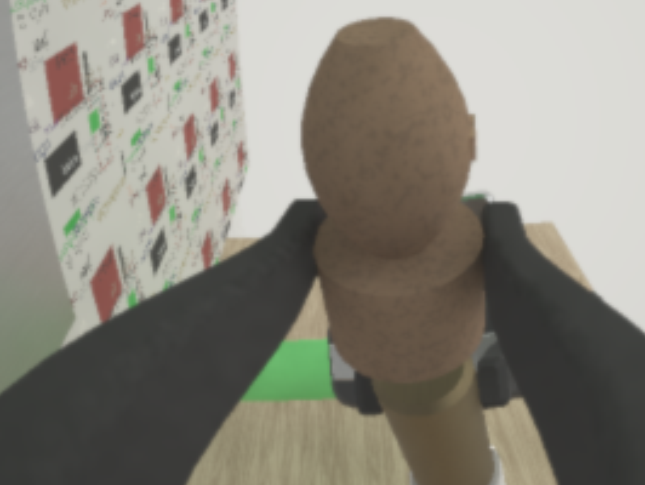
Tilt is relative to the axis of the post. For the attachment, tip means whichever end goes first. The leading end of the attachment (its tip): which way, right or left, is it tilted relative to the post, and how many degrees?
Left, 7°

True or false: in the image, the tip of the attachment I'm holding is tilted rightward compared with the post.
False

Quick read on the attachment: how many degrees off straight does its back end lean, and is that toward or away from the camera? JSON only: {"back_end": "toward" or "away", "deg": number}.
{"back_end": "away", "deg": 5}

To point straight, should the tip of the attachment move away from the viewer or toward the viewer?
away

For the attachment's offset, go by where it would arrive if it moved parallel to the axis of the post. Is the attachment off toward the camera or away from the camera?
toward the camera
